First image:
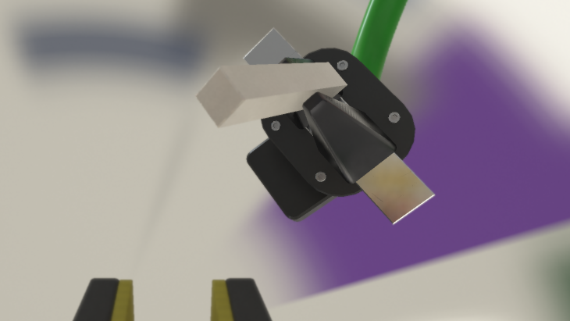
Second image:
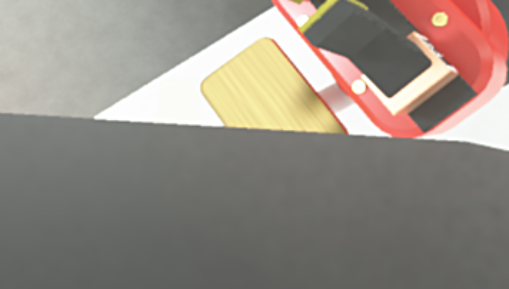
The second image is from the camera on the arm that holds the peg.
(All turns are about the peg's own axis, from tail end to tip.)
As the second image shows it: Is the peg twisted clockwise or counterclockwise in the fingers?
Counterclockwise
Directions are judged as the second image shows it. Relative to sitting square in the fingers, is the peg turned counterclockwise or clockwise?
Counterclockwise
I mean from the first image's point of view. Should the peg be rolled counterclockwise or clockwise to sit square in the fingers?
Counterclockwise
